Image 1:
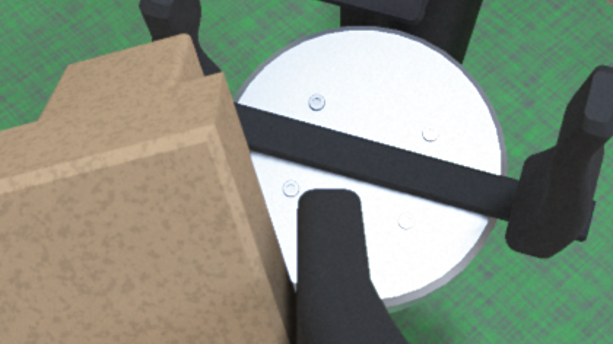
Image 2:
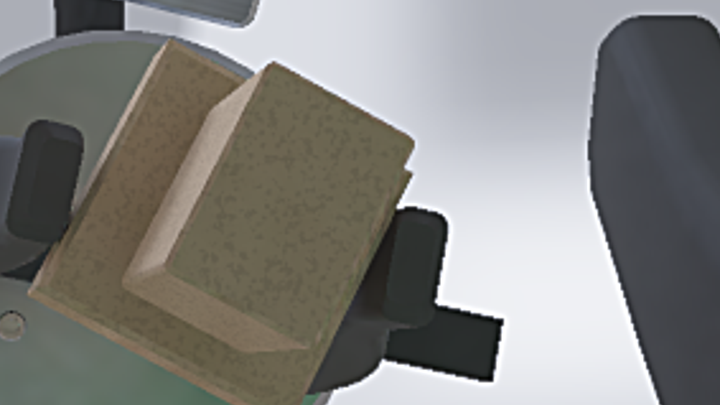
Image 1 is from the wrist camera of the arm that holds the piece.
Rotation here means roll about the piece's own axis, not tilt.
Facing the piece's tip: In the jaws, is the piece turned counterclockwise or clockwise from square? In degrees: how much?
clockwise, 15.5°
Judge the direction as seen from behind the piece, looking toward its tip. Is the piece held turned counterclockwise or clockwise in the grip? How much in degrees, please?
counterclockwise, 15.5°
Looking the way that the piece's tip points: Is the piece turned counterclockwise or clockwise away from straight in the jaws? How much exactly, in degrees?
counterclockwise, 15.5°
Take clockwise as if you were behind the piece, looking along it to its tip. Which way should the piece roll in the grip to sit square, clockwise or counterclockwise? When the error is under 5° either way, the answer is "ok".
clockwise
